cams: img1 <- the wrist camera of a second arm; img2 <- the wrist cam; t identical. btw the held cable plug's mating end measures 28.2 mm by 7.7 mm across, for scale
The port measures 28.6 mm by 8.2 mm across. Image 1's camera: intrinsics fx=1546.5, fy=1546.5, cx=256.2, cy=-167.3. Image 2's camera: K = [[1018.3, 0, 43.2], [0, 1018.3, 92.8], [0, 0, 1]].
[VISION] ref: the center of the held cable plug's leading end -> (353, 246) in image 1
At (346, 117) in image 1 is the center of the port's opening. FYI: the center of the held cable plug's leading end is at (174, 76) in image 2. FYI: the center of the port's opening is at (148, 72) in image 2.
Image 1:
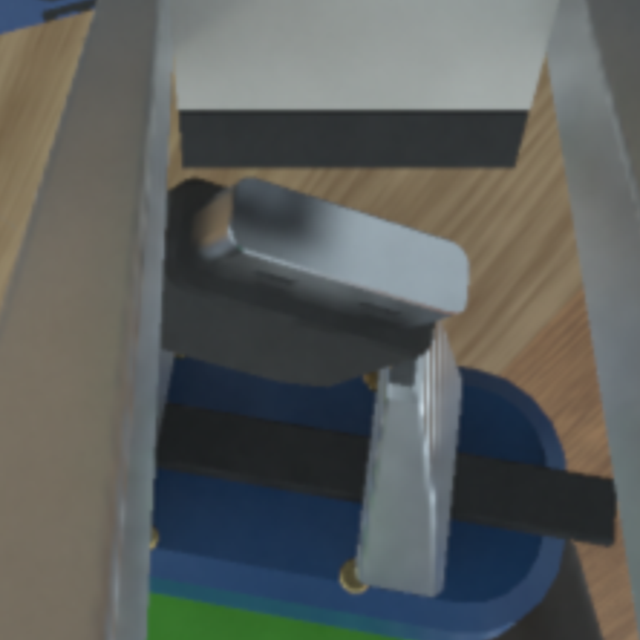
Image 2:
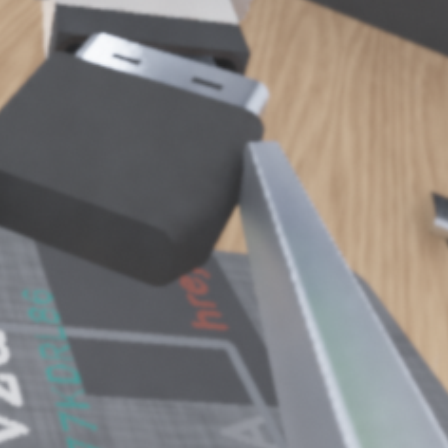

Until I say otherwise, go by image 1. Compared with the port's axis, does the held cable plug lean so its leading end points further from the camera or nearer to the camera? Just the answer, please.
nearer
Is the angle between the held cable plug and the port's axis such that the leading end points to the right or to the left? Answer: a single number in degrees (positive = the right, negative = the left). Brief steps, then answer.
Leading end at (353, 246)
30 mm back along its center line: (220, 307)
If it were straight, that would be at (341, 361)
The difference has a component of 125.4 px to the left
At about 8.66 px/mm, that's 125.4 / 8.66 = 14.5 mm
Its rear end leans asin(14.5 / 30) = 29° that way, so its leading end points to the right
Final answer: 29
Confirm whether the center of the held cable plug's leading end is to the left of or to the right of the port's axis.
right
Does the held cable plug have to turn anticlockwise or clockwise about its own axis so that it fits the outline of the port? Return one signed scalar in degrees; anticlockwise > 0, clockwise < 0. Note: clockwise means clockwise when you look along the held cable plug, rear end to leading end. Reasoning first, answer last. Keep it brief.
Across its leading end, its midline runs from (350, 283) to (357, 209)
Matched to the port, that would run from (353, 284) to (354, 208)
So it's rolled about 6° anticlockwise
Final answer: -6
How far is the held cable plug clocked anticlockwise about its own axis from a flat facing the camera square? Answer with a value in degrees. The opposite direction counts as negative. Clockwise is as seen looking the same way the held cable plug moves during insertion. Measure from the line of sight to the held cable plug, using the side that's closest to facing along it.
35
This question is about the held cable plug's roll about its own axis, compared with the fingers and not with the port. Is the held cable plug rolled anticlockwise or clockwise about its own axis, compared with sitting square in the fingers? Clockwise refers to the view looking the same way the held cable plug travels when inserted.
clockwise
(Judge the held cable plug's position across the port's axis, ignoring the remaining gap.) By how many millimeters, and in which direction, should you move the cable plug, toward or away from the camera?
6.9 mm away from the camera
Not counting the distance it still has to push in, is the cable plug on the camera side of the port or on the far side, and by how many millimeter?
On the camera side, 6.9 mm.
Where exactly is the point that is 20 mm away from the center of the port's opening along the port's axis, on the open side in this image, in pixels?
(338, 212)
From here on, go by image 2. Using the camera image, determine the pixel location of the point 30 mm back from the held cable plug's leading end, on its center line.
(86, 201)
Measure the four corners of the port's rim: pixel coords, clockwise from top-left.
(64, 40), (240, 59), (228, 102), (57, 84)
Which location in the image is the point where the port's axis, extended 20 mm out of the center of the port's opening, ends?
(163, 140)
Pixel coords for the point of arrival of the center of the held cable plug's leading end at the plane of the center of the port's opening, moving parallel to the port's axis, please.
(163, 34)
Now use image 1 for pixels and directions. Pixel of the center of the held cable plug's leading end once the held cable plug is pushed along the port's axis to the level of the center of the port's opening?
(360, 182)
